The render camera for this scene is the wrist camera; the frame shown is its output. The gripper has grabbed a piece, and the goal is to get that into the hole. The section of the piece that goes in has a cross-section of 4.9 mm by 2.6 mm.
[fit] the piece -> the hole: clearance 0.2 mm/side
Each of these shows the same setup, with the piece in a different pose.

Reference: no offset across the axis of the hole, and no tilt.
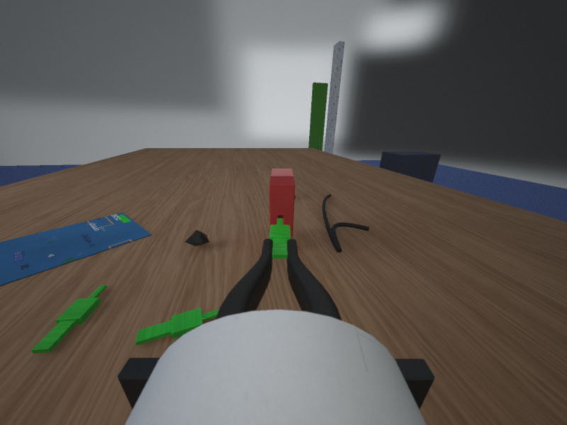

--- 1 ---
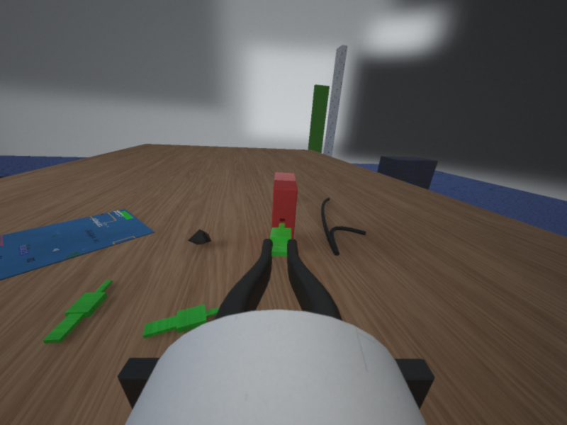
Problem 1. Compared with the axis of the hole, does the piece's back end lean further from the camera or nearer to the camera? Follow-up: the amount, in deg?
6.8° nearer
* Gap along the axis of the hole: 0.0120 m

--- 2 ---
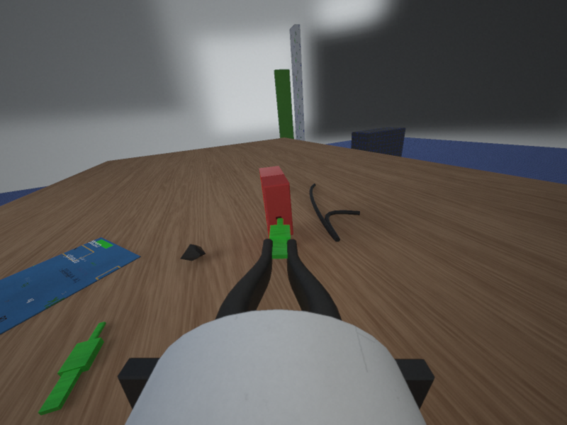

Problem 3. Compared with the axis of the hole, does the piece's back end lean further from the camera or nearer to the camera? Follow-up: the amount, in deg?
4.0° nearer
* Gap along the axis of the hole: 0.0022 m

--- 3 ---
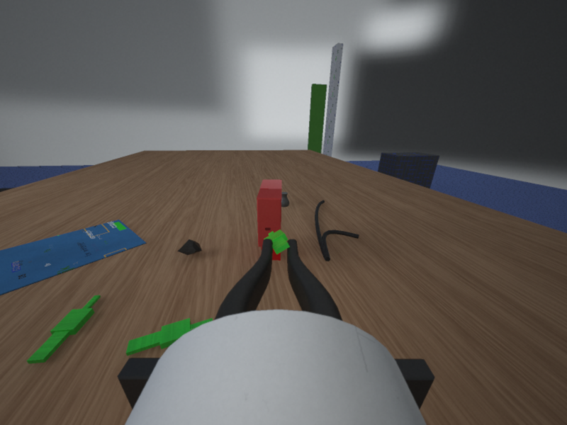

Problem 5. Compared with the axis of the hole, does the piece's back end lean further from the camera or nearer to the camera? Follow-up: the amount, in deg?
19.7° nearer
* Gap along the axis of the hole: 0.0097 m
